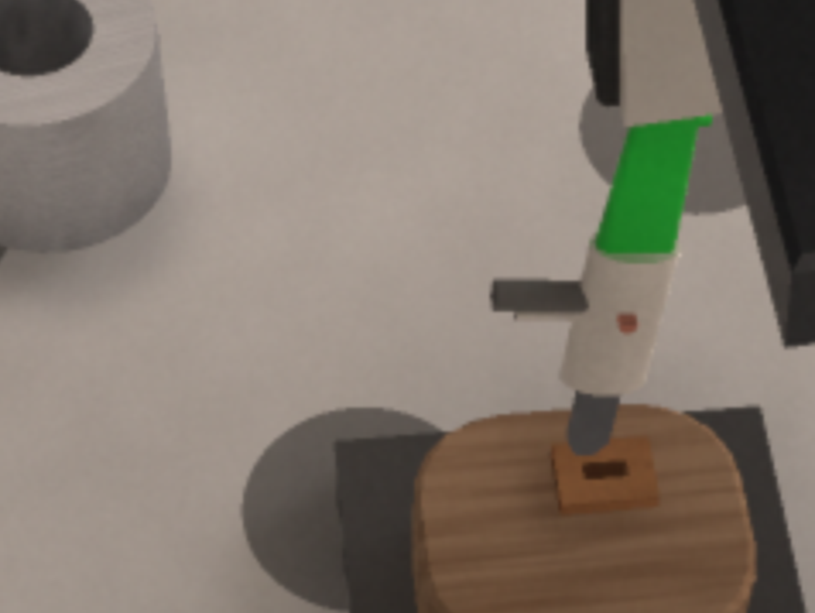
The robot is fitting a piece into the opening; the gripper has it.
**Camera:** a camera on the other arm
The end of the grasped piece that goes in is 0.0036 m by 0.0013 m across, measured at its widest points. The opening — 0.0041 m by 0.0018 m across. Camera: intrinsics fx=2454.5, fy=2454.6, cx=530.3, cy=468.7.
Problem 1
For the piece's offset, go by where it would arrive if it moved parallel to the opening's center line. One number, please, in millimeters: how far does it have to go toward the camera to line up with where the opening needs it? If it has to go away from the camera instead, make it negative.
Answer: -1.9 mm
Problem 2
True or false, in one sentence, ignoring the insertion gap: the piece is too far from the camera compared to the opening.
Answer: False, it is not too far from the camera.
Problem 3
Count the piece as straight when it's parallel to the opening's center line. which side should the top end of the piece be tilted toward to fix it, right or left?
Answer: left
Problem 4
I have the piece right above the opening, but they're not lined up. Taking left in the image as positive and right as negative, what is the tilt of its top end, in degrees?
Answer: -5°
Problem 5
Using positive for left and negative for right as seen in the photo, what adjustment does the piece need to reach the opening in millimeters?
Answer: -2.1 mm
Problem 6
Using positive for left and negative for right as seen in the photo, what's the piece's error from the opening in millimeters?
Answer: +2.1 mm
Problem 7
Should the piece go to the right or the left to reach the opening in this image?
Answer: The right
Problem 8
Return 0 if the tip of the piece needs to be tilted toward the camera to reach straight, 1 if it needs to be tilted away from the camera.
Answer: 1
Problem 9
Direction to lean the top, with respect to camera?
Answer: Toward the camera.
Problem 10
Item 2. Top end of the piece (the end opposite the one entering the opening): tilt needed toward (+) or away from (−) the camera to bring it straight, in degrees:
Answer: 11°
